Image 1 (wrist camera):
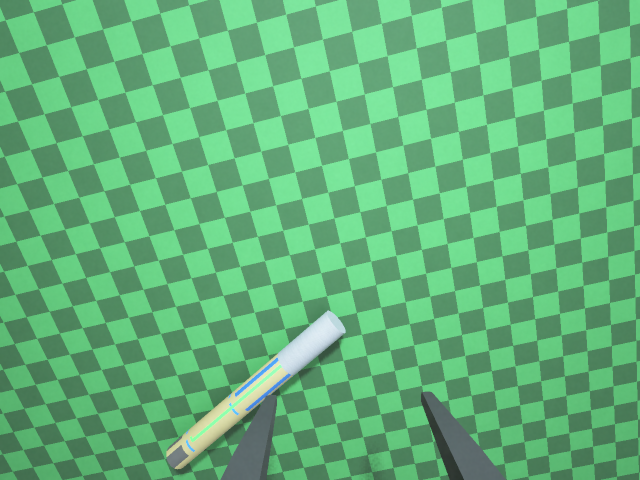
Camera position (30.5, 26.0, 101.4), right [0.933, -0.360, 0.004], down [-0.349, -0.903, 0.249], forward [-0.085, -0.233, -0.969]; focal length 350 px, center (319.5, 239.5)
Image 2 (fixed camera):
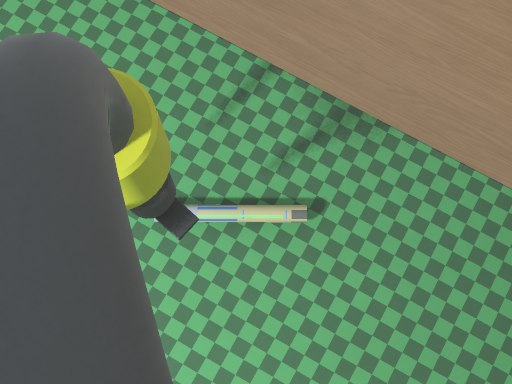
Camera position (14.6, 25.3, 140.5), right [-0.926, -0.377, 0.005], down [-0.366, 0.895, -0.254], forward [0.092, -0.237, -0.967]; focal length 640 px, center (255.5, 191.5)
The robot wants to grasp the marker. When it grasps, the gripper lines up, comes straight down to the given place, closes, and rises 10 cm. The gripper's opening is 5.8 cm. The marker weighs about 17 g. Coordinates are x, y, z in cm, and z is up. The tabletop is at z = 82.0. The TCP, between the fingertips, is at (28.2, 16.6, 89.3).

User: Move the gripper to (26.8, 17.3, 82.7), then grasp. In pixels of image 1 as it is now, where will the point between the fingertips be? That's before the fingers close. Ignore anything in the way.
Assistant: (312, 317)

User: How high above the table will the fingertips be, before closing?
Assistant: 0.7 cm

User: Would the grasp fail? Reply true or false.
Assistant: true
